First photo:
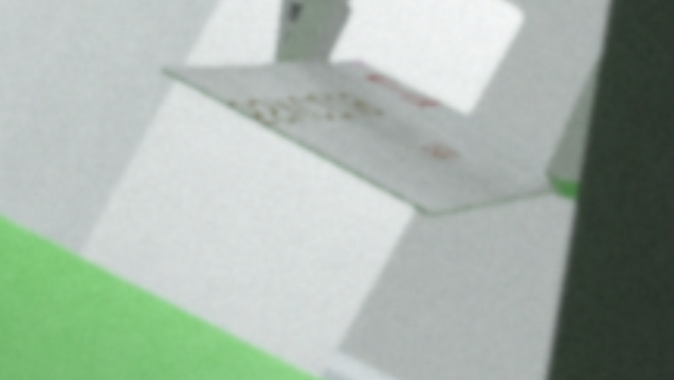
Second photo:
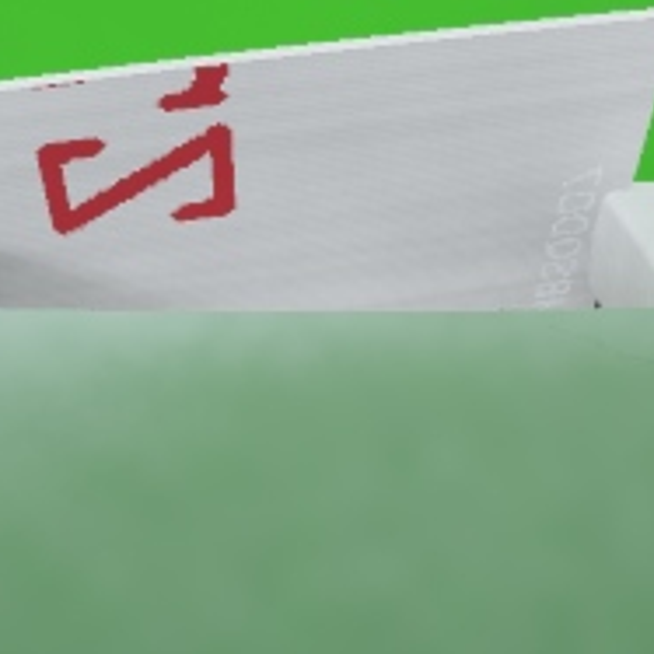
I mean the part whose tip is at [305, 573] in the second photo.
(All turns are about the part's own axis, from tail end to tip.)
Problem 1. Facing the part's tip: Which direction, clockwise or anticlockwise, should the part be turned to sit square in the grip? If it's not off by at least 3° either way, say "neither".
anticlockwise
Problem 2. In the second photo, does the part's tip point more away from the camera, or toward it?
away
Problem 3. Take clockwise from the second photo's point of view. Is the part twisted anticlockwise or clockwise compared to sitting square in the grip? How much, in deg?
anticlockwise, 10°
